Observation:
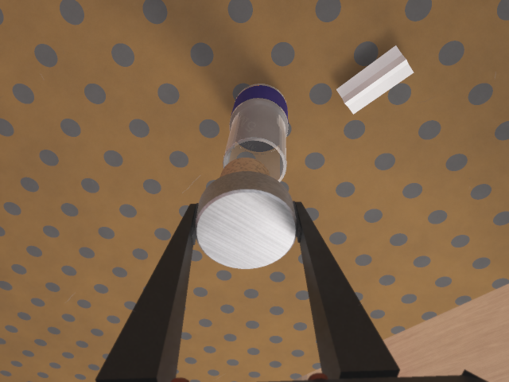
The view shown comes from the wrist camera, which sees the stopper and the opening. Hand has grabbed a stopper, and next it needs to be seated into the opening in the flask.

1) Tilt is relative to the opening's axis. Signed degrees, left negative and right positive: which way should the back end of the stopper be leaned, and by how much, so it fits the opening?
-5°

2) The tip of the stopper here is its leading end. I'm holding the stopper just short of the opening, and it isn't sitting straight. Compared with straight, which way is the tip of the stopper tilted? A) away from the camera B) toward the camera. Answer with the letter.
A

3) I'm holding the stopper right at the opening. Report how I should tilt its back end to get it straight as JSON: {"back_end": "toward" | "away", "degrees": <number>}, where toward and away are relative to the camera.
{"back_end": "away", "degrees": 2}

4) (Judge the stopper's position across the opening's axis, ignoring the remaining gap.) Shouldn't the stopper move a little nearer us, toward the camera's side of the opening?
Yes

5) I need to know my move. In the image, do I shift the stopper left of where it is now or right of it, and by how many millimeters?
Right of it, 4.3 mm

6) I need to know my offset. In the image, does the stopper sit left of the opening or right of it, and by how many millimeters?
Left of it, 4.3 mm

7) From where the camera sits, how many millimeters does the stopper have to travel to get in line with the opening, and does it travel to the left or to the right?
4.3 mm, to the right
